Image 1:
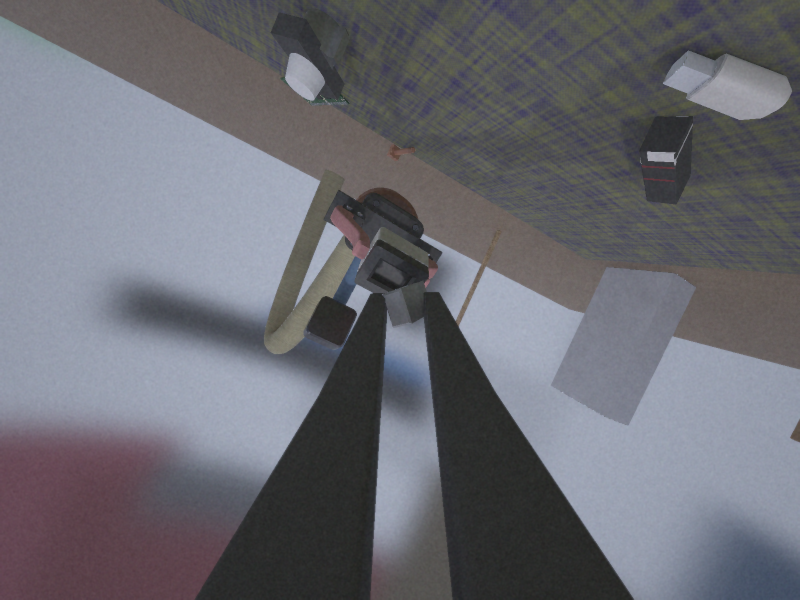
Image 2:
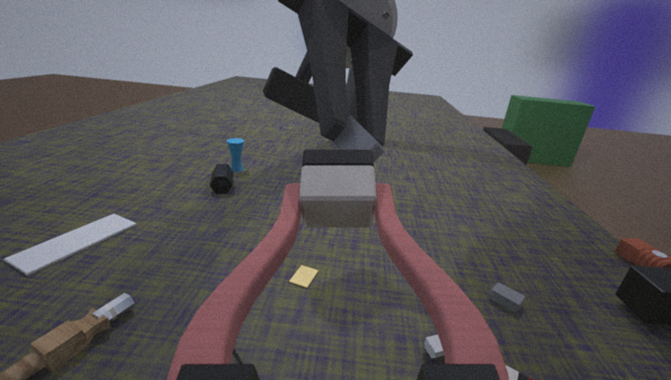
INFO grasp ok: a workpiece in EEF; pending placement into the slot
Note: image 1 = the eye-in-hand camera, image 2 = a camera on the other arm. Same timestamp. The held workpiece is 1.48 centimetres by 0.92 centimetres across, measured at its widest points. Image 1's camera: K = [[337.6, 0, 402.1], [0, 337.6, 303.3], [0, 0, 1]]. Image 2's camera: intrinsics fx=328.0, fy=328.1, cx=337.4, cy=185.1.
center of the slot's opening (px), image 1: (391, 279)
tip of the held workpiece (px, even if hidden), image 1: (420, 298)
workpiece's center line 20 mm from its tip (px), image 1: (400, 307)
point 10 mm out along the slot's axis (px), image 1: (389, 290)
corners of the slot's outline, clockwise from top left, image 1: (381, 261), (412, 278), (400, 295), (370, 279)
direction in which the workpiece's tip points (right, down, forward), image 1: [0.46, -0.20, 0.87]
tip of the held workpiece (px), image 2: (371, 158)
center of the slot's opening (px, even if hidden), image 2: (338, 167)
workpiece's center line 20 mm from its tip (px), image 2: (347, 133)
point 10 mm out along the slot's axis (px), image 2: (338, 150)
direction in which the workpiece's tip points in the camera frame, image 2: [0.52, 0.65, -0.55]
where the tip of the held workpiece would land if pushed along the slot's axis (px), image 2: (371, 170)
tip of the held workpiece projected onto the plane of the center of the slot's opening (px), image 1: (420, 290)

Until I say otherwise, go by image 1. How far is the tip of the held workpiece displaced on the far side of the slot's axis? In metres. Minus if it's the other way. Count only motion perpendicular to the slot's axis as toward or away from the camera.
0.0052

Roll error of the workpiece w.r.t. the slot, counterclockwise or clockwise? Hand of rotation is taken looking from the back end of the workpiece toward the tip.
clockwise

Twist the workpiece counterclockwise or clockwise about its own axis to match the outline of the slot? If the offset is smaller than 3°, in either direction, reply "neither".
counterclockwise

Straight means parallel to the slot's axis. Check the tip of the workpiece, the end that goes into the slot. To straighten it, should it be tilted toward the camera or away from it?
Toward the camera

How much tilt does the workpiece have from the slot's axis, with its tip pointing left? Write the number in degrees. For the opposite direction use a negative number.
-25.9

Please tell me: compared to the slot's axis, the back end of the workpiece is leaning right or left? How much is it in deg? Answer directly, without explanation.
left, 25.9°

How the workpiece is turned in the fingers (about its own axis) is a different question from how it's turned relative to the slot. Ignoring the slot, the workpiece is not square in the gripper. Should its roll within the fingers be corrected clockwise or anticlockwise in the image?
Clockwise

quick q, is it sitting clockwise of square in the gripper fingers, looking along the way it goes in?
no
